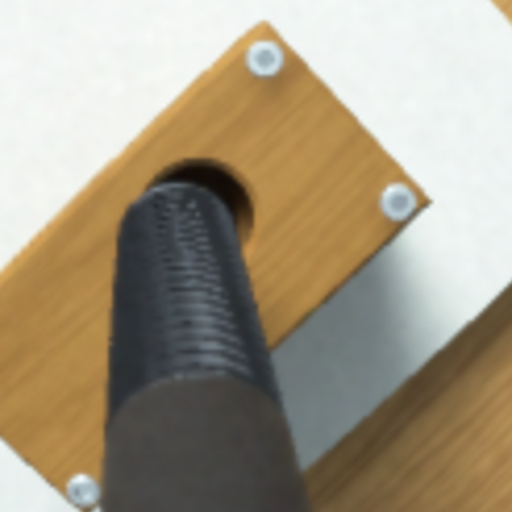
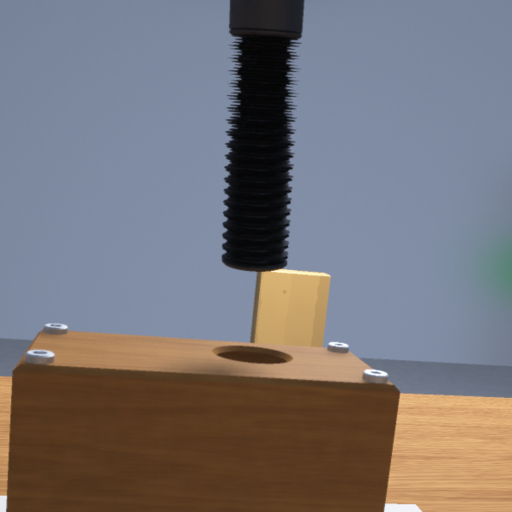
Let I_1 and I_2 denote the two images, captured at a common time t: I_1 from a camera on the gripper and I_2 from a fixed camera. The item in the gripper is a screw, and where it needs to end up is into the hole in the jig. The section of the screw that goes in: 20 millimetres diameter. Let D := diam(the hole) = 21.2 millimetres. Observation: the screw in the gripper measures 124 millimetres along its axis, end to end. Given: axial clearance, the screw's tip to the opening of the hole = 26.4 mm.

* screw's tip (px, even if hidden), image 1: (177, 237)
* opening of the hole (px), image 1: (199, 219)
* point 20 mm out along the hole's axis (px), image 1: (199, 240)
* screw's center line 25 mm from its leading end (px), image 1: (183, 301)
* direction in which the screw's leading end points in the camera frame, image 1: [-0.14, -0.28, 0.95]
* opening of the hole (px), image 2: (252, 354)
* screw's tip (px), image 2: (254, 263)
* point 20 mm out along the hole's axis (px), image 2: (259, 287)
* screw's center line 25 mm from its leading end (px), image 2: (258, 177)
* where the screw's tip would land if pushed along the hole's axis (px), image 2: (245, 351)
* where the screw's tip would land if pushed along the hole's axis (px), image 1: (181, 211)
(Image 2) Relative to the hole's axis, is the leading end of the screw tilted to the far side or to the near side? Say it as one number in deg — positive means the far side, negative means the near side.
10
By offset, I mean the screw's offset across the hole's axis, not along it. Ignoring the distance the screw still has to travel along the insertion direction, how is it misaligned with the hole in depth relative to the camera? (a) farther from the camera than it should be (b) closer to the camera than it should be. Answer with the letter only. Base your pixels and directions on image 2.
a
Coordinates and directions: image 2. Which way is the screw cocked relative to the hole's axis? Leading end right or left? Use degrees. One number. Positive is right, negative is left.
3
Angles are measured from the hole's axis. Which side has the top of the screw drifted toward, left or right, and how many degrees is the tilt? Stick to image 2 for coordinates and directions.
Left, 3°
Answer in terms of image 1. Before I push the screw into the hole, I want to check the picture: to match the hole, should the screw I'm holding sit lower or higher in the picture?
lower
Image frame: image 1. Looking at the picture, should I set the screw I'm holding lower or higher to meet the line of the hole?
lower
